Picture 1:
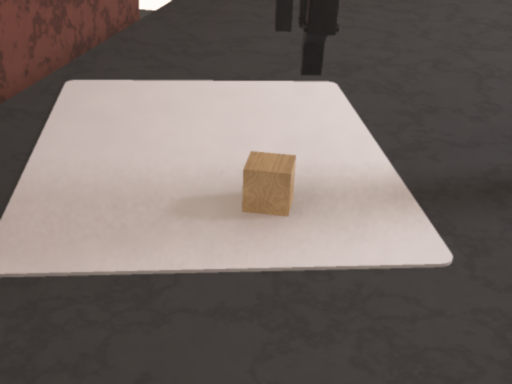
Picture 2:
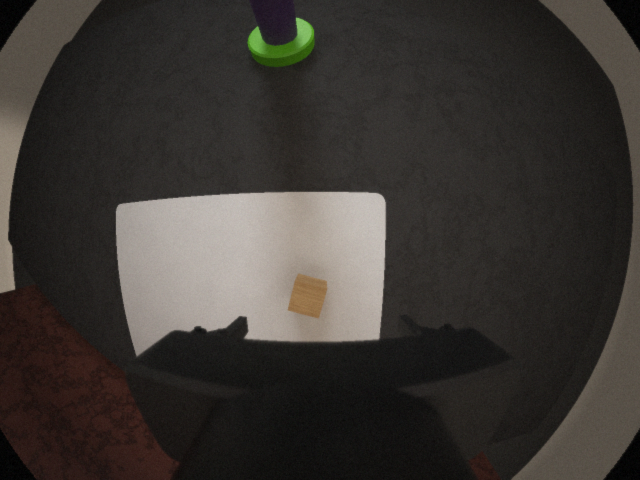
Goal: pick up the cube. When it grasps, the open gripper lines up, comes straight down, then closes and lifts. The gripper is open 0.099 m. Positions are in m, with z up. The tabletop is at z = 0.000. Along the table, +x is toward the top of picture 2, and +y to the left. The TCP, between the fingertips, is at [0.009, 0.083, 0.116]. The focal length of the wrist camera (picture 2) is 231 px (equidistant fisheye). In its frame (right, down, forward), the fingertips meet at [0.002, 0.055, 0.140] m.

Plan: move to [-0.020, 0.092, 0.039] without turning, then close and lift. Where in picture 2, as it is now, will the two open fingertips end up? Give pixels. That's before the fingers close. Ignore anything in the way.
[264, 318] and [363, 318]

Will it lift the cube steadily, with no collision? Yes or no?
No

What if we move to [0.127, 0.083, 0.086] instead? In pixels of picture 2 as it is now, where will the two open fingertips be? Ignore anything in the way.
[257, 155] and [387, 154]

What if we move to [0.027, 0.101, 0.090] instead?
[234, 287] and [365, 287]

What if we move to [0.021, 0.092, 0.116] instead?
[234, 306] and [387, 307]

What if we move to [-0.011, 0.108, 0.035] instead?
[250, 308] and [347, 309]

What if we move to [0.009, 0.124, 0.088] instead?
[211, 305] and [334, 309]

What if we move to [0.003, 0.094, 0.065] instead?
[254, 306] and [367, 306]

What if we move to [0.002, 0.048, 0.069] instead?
[306, 310] and [418, 305]

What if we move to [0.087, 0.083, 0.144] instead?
[224, 198] and [421, 196]
